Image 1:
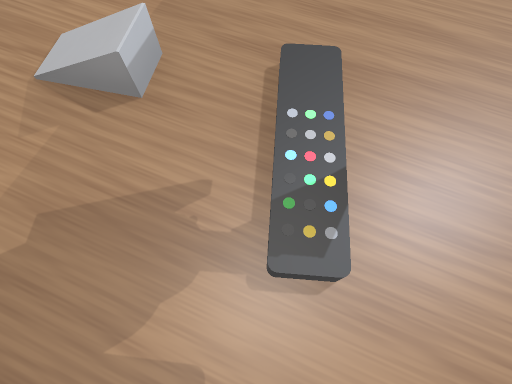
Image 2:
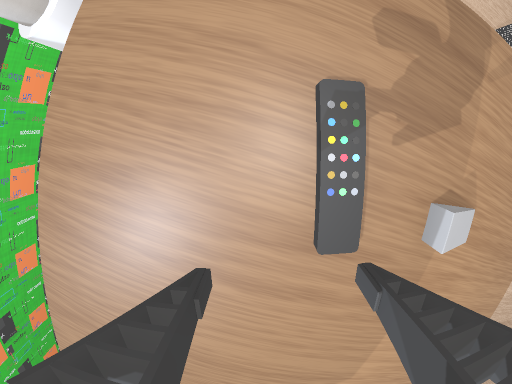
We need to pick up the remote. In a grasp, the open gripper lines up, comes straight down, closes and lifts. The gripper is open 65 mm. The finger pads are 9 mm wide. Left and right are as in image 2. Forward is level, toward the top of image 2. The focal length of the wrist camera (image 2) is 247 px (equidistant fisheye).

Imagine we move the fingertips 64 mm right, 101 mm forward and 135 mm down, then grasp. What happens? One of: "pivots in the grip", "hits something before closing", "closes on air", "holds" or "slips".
holds
